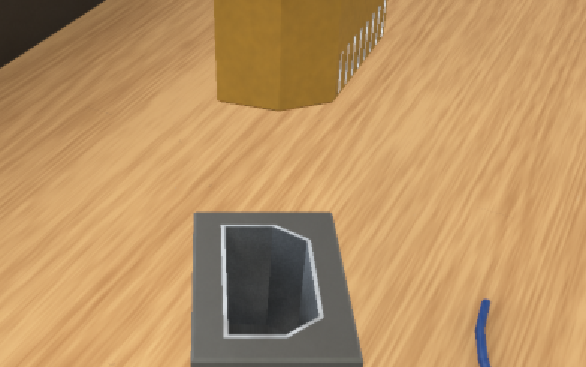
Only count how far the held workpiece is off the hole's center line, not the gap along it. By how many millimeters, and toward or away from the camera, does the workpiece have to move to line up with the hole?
1.4 mm toward the camera.

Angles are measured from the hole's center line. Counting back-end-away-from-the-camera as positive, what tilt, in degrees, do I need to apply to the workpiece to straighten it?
2 degrees

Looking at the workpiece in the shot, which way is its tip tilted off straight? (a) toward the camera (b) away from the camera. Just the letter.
b

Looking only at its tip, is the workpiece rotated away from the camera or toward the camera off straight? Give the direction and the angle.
Away from the camera, 2°

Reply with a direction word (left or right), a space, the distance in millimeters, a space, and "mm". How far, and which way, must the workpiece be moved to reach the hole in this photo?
left 2.5 mm

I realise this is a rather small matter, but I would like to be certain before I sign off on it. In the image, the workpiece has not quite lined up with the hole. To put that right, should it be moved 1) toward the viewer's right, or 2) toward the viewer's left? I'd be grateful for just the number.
2

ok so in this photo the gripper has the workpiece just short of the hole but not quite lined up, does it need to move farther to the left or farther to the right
farther to the left

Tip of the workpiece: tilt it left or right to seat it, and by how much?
Left by 2°

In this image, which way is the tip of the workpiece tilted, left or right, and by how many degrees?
Right, 2 degrees

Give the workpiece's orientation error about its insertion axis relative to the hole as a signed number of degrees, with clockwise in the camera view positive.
25°

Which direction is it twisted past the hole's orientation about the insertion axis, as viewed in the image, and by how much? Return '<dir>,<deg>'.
clockwise,25

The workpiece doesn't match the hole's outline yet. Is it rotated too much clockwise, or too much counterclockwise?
It's rotated too much clockwise.
